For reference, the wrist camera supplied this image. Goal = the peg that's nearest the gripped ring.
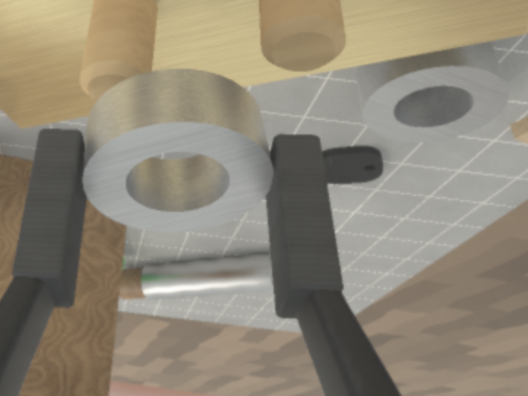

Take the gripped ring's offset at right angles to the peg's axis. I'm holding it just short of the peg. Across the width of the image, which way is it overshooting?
To the right.
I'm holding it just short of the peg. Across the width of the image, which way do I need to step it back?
To the left.
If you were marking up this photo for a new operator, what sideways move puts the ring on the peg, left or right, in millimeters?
Left, 13.4 mm
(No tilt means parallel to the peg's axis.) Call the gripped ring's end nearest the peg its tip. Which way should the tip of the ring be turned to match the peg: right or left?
Right
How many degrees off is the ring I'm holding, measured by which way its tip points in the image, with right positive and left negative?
-5.1°
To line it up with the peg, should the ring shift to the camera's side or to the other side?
the camera's side
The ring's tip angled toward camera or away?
away
